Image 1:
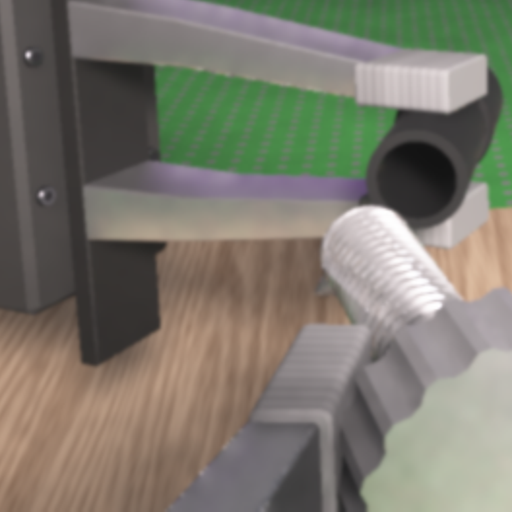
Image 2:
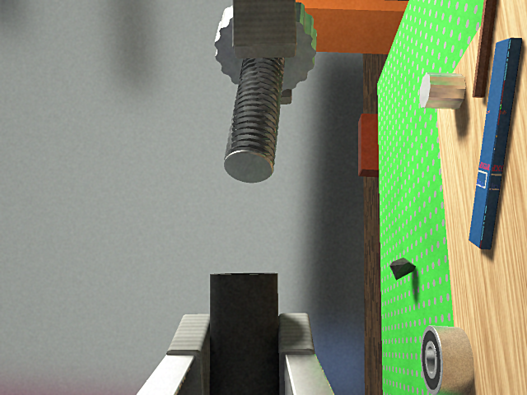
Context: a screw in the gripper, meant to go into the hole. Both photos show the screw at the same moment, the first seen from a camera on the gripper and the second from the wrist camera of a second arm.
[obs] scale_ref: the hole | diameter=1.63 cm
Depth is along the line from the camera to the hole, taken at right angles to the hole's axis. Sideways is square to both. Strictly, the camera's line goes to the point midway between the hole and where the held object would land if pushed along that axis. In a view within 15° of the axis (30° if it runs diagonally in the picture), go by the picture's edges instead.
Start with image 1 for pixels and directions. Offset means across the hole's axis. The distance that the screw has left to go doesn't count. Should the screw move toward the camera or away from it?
toward

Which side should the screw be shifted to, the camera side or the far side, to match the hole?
The camera side, 4 mm.

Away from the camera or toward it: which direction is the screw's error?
Away from the camera.

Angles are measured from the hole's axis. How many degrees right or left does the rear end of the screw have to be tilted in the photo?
26° left.

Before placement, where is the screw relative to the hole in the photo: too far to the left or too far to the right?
It's too far to the left.

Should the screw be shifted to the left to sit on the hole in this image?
No

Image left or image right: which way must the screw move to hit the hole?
Image right
